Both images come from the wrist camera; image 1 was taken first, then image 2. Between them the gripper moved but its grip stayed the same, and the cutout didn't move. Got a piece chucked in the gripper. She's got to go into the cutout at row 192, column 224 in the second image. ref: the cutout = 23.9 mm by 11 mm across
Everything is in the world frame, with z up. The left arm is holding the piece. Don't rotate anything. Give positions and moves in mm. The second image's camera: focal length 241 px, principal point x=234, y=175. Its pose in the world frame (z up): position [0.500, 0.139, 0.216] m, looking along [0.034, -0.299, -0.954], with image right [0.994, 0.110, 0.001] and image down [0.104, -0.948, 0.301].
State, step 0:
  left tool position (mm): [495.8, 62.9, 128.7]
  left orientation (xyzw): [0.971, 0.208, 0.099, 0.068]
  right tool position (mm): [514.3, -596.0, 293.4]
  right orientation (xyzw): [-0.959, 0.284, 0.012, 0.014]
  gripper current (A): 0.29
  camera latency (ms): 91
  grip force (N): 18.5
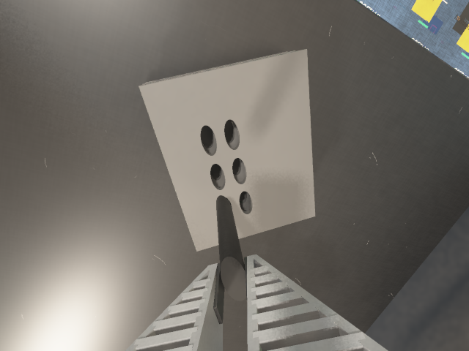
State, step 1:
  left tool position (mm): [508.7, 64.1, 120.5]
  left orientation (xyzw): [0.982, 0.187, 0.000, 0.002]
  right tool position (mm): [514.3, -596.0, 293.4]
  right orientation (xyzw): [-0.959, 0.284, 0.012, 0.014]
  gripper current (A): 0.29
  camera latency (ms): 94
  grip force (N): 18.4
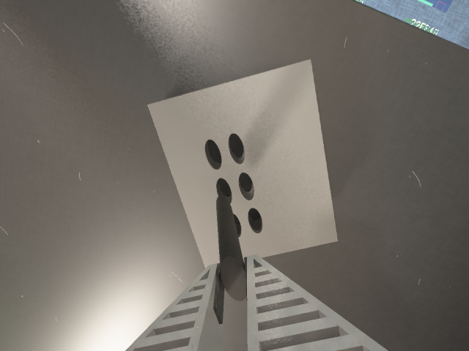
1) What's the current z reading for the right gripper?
293.4 mm
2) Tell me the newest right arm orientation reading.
[-0.959, 0.284, 0.012, 0.014]
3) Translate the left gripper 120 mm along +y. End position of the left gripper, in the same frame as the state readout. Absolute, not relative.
[508.7, 184.1, 120.5]
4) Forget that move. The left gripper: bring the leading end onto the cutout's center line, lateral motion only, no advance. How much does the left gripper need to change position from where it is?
[-1.6, 5.5, 0.0]
